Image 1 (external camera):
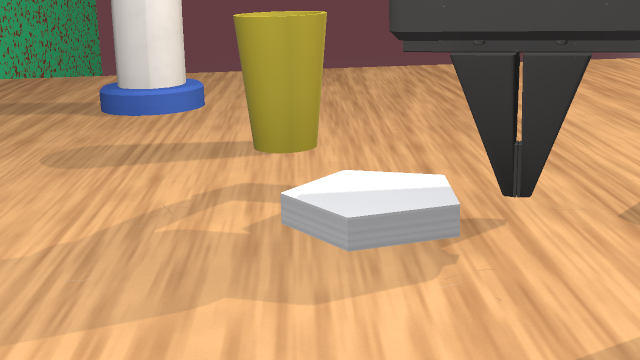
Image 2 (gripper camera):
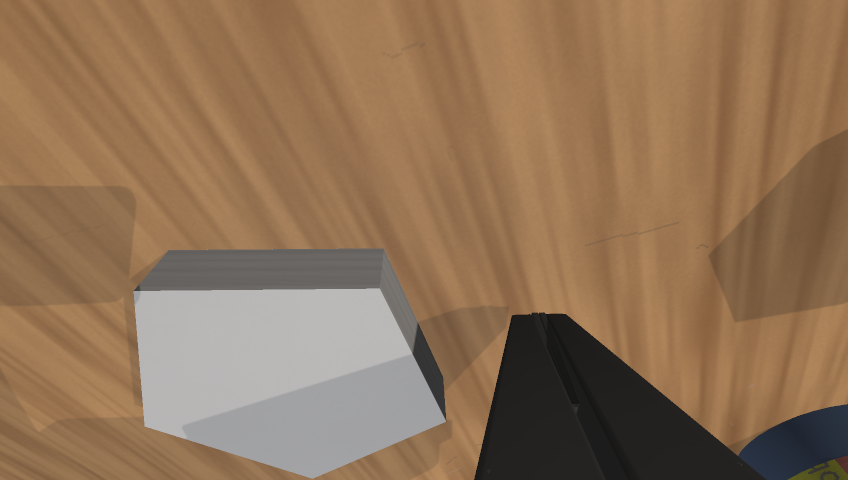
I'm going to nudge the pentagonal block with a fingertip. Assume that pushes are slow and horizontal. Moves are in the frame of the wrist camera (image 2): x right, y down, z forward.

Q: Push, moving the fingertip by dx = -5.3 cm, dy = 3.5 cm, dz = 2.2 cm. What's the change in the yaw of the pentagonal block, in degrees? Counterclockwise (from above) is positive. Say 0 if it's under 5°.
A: -39
